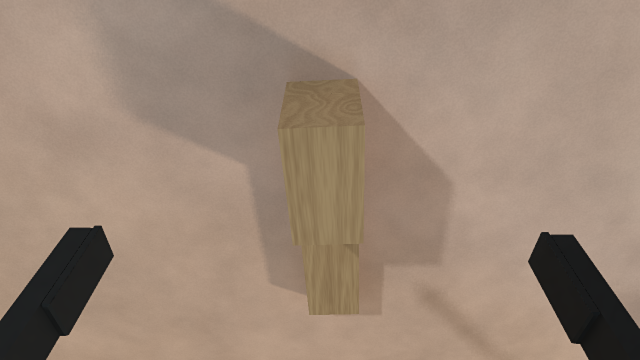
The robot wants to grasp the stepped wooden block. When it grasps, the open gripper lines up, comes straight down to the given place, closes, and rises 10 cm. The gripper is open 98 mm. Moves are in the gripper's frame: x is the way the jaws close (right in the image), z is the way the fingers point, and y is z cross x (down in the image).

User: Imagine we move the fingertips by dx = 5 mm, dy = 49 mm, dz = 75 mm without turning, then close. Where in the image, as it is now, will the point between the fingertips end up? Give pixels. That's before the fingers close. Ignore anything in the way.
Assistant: [332, 201]

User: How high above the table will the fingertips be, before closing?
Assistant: 13 mm

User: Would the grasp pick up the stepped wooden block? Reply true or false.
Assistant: true

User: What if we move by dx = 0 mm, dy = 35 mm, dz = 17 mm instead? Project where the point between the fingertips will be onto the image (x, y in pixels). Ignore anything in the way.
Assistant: [320, 282]

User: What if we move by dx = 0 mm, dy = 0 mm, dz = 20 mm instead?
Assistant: [321, 191]

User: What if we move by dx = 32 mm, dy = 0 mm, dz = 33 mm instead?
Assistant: [430, 164]

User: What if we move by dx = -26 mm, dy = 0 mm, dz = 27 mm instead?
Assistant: [232, 173]

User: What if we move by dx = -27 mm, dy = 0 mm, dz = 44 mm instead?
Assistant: [238, 142]

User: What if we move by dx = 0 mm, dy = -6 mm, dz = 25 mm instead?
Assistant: [321, 162]

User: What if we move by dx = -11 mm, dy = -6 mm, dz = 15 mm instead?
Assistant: [276, 183]
